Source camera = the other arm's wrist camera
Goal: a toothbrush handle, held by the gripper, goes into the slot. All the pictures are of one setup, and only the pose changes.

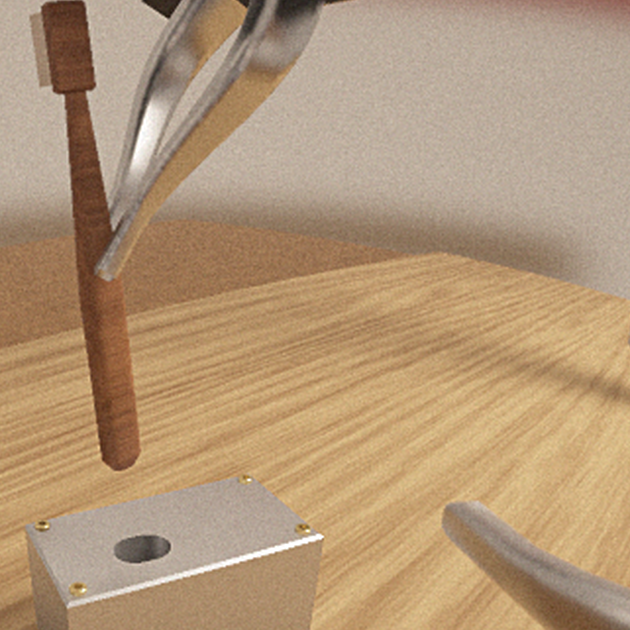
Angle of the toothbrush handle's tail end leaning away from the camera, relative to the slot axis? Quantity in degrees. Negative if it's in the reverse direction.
-4
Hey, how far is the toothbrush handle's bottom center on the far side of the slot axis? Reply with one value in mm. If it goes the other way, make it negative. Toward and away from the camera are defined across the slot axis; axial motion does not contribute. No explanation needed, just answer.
+6.9

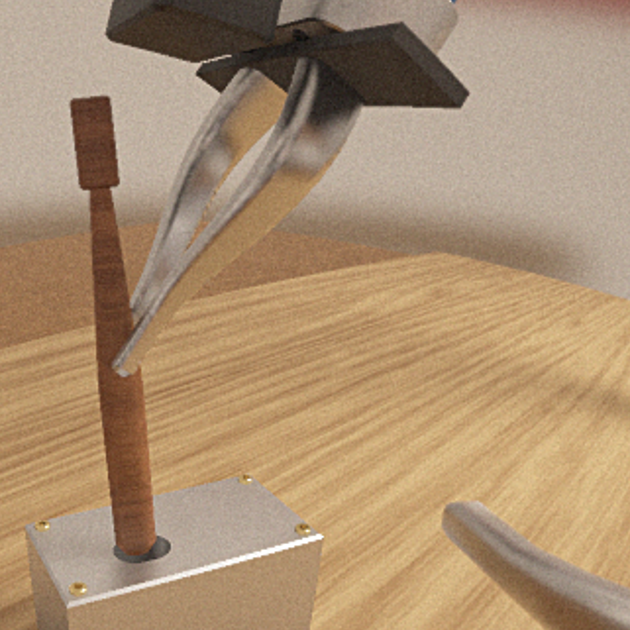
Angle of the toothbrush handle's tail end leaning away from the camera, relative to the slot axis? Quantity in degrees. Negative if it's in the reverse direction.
+2
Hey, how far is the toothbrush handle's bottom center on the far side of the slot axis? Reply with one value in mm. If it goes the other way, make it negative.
-1.9

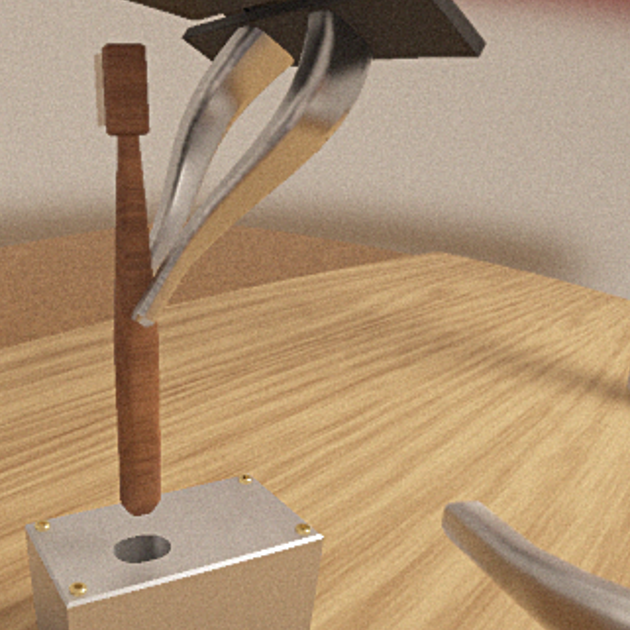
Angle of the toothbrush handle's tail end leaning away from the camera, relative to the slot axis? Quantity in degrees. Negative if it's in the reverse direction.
0
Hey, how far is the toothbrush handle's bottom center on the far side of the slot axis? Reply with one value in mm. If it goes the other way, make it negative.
0.0

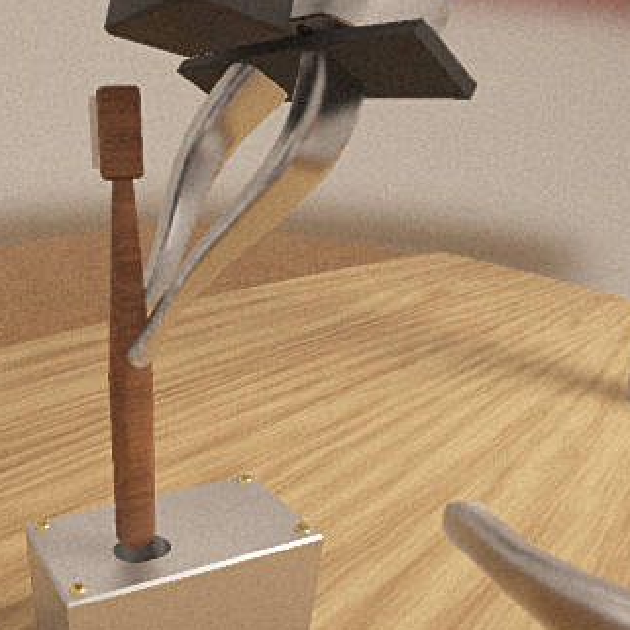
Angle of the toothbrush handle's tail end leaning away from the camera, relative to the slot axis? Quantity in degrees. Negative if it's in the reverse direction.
0
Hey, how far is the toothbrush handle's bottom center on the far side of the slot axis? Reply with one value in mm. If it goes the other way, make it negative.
-0.8

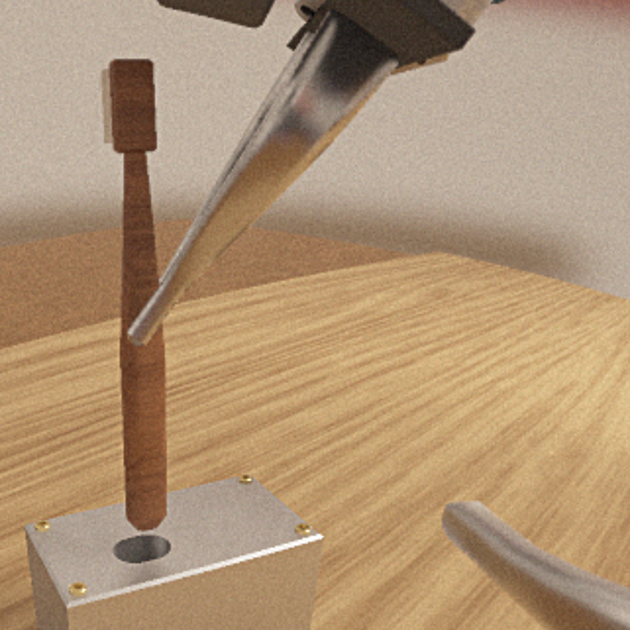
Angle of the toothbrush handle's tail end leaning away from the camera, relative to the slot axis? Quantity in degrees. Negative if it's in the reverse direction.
0
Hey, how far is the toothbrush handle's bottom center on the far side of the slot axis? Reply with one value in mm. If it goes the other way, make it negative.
-1.8

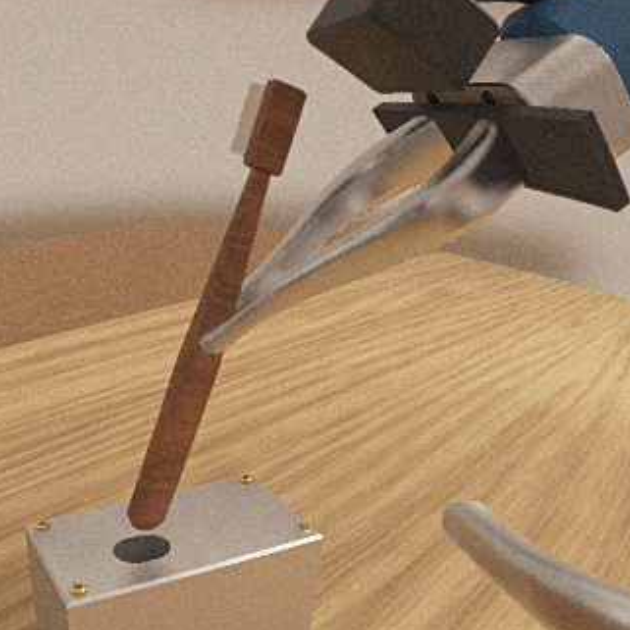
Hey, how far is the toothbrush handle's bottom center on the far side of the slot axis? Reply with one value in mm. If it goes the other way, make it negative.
-1.5

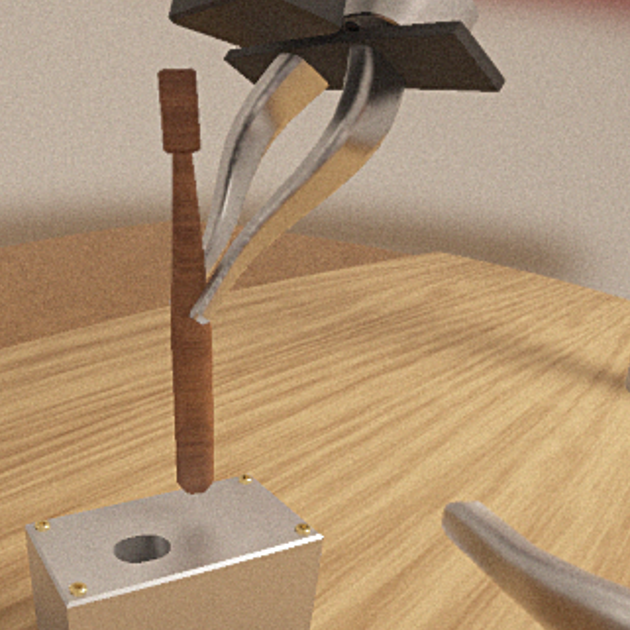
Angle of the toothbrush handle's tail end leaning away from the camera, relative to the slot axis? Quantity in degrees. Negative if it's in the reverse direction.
-1
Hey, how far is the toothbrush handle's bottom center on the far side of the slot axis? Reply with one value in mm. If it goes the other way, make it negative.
+23.8

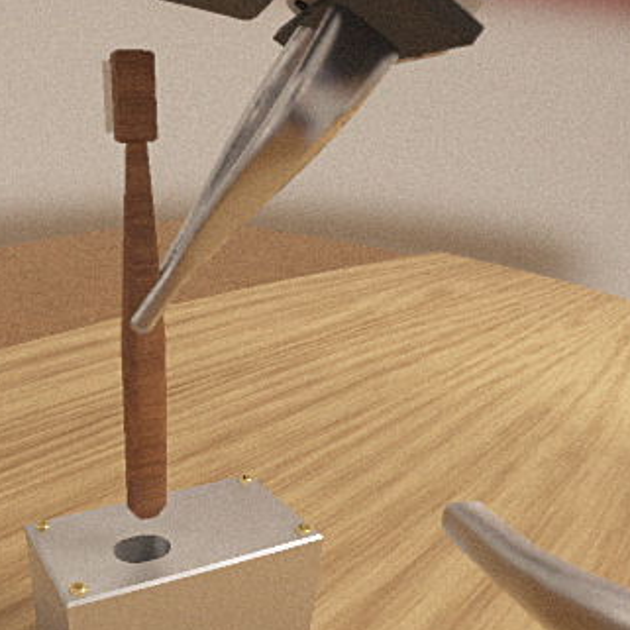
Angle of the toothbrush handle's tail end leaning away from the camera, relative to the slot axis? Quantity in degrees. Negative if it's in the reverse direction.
0
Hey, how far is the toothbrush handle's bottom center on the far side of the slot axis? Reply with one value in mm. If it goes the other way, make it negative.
+1.0
